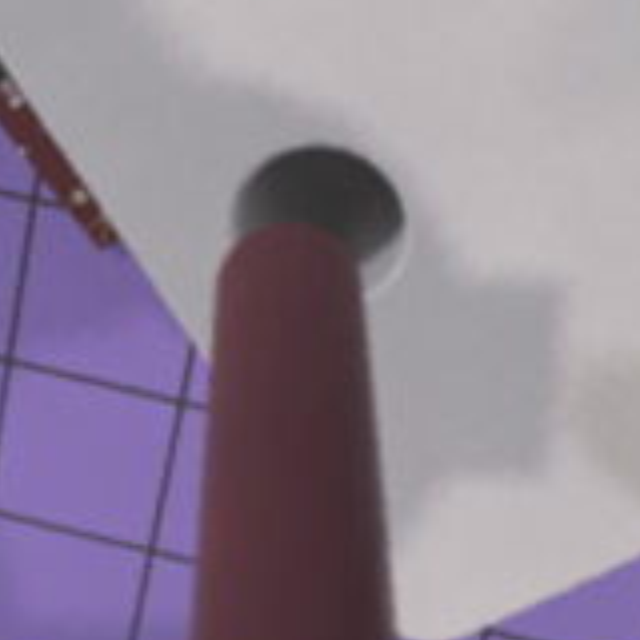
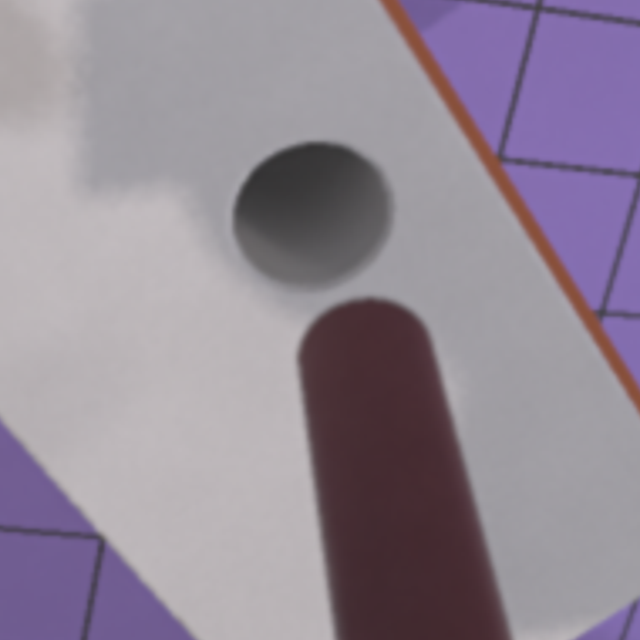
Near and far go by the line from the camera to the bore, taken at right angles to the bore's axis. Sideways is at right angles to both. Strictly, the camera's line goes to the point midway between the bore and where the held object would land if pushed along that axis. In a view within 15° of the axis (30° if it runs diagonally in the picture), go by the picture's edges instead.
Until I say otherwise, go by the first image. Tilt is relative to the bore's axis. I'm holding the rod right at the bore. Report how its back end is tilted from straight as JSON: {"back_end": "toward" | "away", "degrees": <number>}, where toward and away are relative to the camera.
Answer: {"back_end": "toward", "degrees": 3}
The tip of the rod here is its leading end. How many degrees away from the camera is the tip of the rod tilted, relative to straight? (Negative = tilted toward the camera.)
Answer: 3°
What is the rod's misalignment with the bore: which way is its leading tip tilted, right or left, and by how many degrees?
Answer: Left, 7 degrees
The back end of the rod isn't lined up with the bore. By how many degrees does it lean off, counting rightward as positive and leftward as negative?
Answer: +7°
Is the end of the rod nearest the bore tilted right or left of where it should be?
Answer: left
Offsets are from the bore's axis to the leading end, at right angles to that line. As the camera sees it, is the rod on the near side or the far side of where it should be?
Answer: the near side
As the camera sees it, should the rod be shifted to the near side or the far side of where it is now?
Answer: the far side
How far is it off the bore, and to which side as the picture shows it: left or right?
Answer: 1 mm to the left
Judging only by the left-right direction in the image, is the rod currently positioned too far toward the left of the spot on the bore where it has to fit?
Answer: Yes
